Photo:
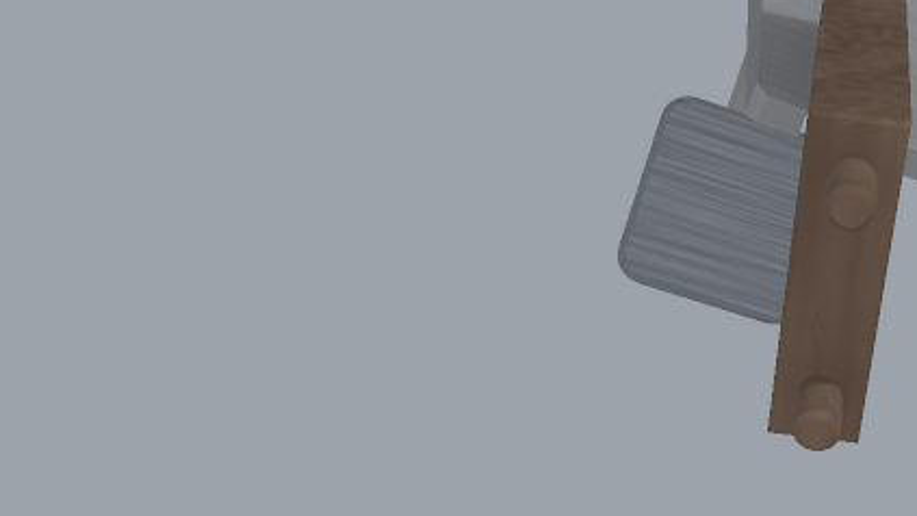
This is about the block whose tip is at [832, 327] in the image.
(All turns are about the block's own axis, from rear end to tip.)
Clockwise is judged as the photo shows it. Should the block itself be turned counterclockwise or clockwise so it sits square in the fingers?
clockwise
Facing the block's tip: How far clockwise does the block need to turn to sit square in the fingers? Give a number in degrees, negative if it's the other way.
+13
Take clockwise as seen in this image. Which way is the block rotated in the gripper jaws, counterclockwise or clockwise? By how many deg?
13° counterclockwise
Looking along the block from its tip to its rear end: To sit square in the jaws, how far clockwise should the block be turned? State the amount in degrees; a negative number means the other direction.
+13
